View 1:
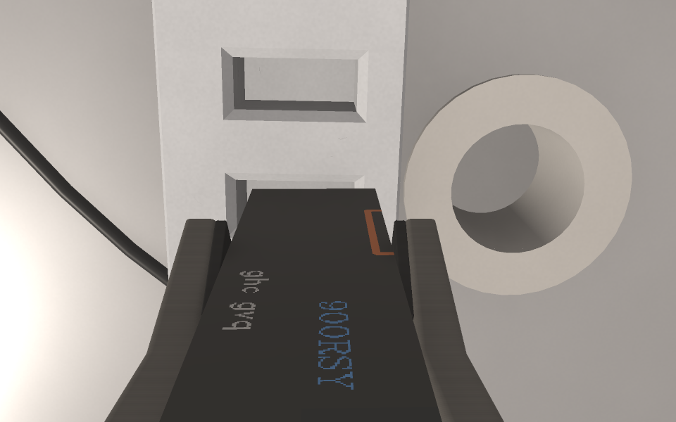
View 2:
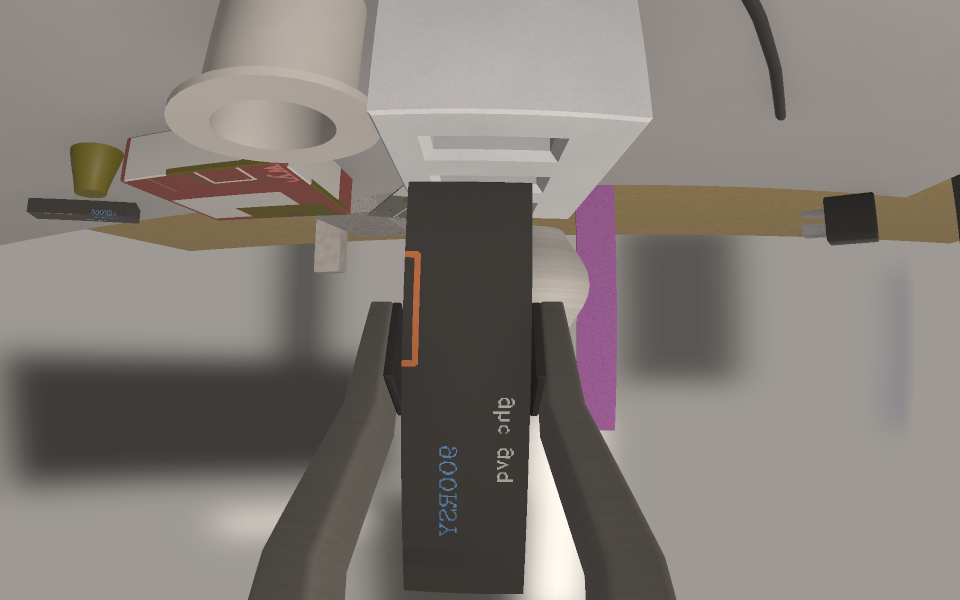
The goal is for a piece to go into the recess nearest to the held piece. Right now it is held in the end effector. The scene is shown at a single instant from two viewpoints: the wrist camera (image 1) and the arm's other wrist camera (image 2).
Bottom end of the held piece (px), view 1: (314, 211)
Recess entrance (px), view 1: (294, 207)
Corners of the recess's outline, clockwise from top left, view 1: (234, 182), (354, 184), (353, 231), (235, 229)
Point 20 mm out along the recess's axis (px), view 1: (288, 236)
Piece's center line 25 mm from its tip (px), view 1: (311, 256)
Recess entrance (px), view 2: (492, 149)
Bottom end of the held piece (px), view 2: (471, 188)
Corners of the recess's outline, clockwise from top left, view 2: (428, 139), (558, 141), (550, 159), (432, 157)
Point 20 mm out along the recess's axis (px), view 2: (492, 243)
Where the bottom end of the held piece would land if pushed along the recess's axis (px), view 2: (471, 151)
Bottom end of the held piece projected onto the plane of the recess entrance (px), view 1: (315, 200)

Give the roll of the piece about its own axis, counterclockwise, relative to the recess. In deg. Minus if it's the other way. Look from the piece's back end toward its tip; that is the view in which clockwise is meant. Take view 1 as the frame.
1.2

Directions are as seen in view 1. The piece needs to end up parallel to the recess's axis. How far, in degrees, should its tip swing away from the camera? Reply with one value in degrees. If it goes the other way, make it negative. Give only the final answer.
1.1

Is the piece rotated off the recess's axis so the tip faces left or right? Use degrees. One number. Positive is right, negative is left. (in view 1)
-0.9

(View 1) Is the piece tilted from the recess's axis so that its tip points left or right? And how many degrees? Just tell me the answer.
Left, 0.9 deg

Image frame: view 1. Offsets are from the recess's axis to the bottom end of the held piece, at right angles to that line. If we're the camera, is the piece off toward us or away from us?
toward us

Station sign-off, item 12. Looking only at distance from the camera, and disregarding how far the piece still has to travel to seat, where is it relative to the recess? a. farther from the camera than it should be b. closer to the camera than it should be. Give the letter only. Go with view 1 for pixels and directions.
b

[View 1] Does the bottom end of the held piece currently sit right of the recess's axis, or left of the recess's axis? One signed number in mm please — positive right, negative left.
4
